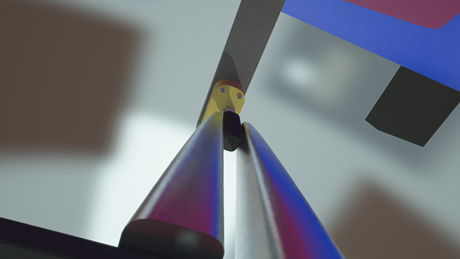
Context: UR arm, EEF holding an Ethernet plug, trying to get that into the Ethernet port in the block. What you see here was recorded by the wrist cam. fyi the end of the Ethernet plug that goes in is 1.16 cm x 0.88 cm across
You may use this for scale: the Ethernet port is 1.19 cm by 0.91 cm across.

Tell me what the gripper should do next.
It's lined up and straight, so guide it straight in.
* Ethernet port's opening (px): [228, 114]
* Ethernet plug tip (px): [228, 114]
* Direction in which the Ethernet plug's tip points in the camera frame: [-0.03, -0.43, 0.90]
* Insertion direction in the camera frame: [-0.03, -0.43, 0.90]
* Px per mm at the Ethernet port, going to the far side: 1.1
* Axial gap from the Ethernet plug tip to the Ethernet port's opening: 0.000 m
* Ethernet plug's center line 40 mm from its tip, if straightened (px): [230, 136]
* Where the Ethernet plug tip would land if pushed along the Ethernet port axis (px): [228, 114]
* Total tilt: 0°
